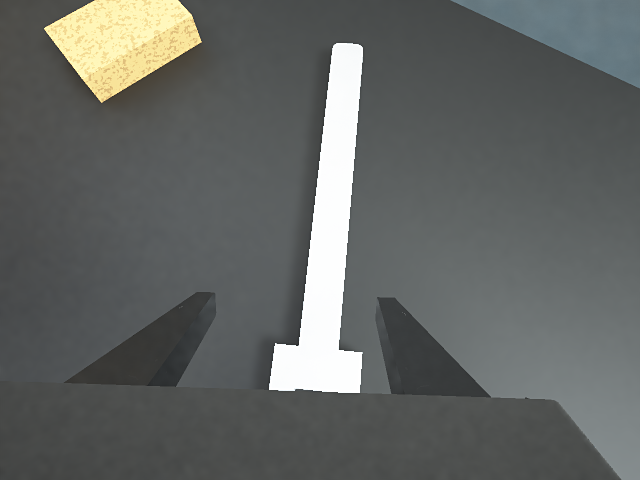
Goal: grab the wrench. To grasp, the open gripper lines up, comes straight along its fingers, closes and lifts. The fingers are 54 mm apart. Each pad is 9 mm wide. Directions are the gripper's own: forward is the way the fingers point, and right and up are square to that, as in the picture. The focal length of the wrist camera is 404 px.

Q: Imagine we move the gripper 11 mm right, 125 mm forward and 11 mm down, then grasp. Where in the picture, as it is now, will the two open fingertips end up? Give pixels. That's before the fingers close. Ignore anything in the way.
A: (287, 234) and (371, 237)

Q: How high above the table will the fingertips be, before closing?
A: 10 mm

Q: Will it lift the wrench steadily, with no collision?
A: Yes

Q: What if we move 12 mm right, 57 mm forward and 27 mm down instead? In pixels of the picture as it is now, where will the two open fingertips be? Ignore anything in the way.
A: (273, 305) and (384, 308)

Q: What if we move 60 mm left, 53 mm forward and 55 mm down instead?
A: (131, 353) and (237, 356)

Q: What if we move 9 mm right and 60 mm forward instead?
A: (269, 249) and (381, 252)

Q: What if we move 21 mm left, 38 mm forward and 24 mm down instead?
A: (194, 314) and (315, 318)
